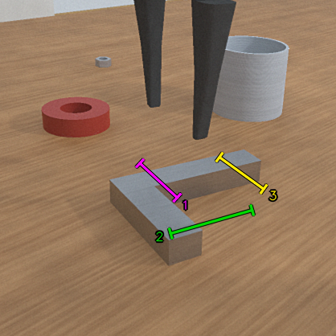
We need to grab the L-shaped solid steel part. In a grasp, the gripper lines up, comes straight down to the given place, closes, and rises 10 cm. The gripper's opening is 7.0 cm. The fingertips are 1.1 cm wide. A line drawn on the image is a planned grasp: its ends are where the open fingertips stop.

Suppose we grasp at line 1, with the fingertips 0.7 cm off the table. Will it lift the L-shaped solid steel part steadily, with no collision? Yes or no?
Yes
